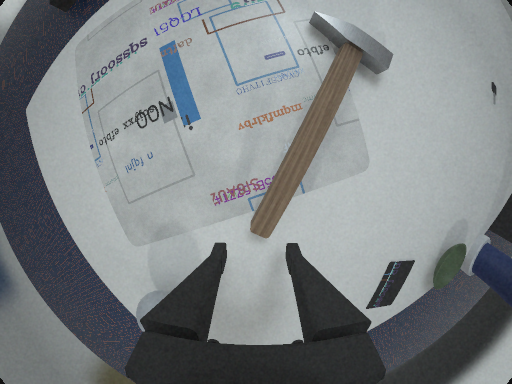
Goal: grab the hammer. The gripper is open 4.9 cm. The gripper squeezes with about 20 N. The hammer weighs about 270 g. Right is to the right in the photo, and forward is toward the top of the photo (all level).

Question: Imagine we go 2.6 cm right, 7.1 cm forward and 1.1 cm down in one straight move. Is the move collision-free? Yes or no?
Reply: Yes
